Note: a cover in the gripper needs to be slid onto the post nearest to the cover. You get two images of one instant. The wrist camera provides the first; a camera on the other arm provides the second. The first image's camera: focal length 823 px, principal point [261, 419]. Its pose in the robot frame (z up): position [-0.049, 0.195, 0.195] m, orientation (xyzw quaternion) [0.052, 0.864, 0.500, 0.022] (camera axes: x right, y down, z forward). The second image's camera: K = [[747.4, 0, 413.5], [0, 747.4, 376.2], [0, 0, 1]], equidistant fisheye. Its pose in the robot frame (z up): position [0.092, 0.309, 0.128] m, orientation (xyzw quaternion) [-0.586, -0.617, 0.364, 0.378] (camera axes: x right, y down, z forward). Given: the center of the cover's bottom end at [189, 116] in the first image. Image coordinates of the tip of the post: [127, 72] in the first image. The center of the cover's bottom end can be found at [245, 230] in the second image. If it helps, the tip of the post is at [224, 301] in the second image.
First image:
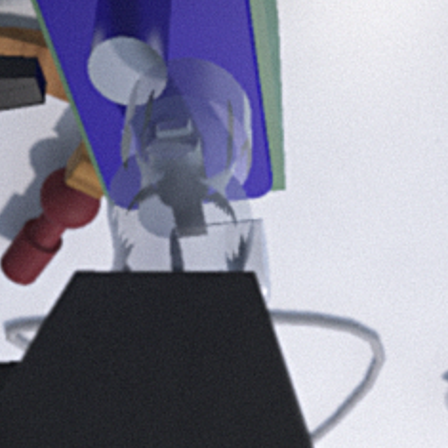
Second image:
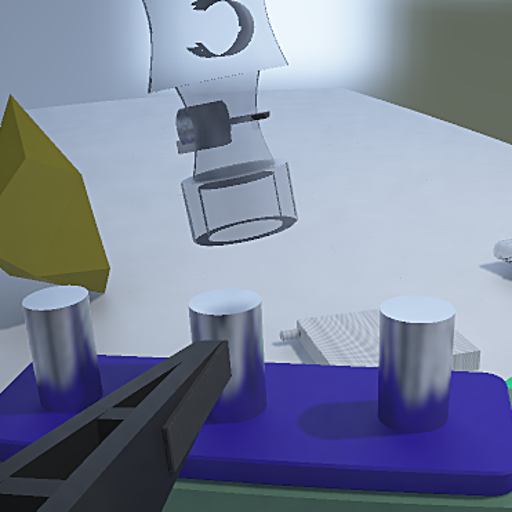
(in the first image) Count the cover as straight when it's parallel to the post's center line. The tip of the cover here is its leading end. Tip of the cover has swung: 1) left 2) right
2
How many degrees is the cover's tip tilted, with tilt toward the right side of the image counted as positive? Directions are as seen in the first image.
2°
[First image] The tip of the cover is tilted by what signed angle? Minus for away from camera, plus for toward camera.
-10°
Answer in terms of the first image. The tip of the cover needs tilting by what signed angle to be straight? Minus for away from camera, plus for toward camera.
+10°
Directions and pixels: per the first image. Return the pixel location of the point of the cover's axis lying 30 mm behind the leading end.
[180, 242]
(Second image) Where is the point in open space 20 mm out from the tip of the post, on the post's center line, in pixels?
[219, 182]
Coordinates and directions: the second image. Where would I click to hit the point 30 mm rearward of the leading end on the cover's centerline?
[213, 58]
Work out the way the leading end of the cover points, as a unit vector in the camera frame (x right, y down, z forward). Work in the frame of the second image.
[0.13, 0.90, 0.42]
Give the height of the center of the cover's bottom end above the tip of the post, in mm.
9.5 mm
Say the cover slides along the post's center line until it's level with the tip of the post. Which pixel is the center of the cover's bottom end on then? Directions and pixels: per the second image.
[247, 281]
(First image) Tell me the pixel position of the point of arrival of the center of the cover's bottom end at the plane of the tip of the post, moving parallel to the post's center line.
[191, 75]
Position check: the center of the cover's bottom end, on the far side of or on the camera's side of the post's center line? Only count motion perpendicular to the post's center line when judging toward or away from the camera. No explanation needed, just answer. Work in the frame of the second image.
far side
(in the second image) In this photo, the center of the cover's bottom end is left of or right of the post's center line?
right
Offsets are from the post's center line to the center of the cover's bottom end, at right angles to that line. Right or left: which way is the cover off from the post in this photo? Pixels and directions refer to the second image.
It's off to the right.
